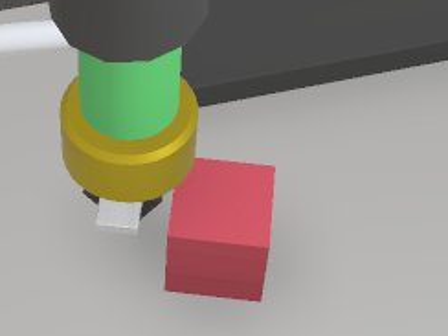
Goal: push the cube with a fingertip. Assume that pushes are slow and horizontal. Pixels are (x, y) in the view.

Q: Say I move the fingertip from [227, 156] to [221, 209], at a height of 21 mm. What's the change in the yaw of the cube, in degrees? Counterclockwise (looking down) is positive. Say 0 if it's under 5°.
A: 0
